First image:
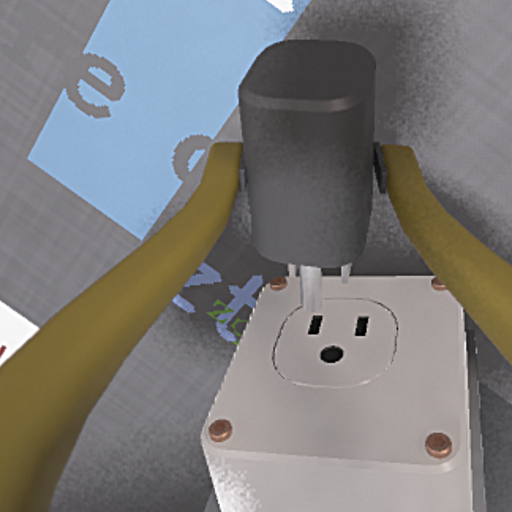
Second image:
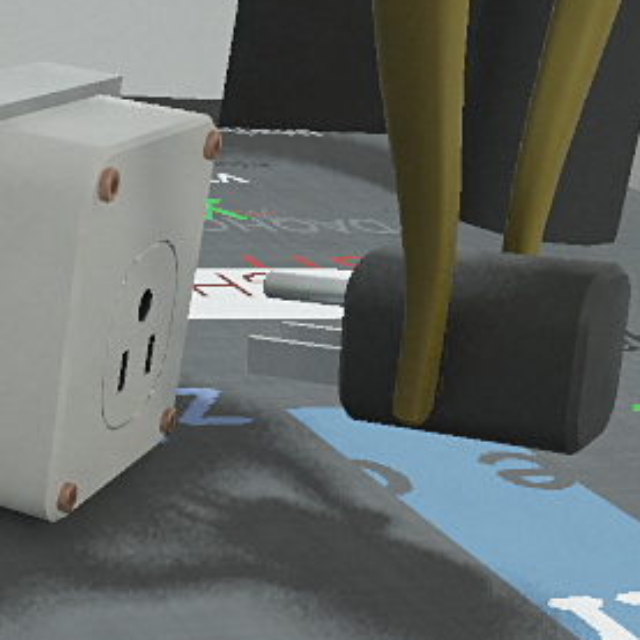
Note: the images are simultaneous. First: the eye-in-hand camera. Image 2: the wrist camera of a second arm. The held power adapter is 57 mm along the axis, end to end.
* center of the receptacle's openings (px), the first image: (335, 338)
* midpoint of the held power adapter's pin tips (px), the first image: (316, 287)
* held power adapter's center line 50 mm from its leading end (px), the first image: (309, 101)
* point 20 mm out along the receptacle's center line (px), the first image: (324, 274)
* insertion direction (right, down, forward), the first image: [0.17, 0.92, 0.36]
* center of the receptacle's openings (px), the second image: (140, 336)
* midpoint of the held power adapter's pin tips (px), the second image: (266, 317)
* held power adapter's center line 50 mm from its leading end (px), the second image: (555, 354)
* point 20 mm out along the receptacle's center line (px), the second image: (243, 362)
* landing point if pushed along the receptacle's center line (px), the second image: (147, 289)
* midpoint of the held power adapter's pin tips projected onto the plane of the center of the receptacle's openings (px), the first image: (330, 362)

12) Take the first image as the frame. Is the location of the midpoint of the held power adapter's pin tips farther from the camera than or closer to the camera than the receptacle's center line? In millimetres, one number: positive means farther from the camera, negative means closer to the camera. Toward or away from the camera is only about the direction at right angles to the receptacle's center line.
-8.5

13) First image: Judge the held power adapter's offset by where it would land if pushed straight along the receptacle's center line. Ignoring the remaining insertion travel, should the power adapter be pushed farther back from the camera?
Yes.

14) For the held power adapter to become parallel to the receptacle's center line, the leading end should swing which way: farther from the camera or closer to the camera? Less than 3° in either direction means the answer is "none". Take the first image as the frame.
closer

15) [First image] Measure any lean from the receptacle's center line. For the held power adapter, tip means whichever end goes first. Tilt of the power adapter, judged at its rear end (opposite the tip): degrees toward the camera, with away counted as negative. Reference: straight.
11°

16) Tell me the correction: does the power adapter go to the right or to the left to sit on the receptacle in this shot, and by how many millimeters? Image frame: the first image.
To the right, 2.4 millimeters

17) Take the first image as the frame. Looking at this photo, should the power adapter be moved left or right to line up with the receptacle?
It should be moved right.
